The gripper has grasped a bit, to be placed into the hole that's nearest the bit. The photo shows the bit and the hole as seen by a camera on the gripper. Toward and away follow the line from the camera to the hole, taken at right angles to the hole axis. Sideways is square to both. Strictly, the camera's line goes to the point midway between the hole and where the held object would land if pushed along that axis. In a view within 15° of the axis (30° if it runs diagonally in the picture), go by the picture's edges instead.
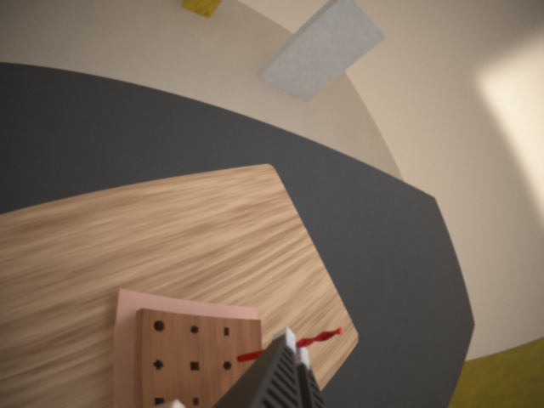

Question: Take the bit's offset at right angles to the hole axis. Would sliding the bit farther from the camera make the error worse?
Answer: Yes
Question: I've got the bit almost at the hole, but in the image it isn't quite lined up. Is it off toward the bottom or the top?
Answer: top
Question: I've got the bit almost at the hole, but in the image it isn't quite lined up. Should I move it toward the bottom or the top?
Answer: bottom
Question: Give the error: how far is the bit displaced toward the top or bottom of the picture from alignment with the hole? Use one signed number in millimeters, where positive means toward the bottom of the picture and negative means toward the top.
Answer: -5.0 mm
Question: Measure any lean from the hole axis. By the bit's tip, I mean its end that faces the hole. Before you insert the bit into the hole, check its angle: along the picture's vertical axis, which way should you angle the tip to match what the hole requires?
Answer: Up
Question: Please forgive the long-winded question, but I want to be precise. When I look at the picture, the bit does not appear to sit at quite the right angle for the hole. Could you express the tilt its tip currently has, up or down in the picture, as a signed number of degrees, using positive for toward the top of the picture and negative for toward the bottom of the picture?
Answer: -12°
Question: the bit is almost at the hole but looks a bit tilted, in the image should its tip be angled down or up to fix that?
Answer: its tip should be angled up.
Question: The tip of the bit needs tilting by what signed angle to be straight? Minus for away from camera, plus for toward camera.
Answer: -9°
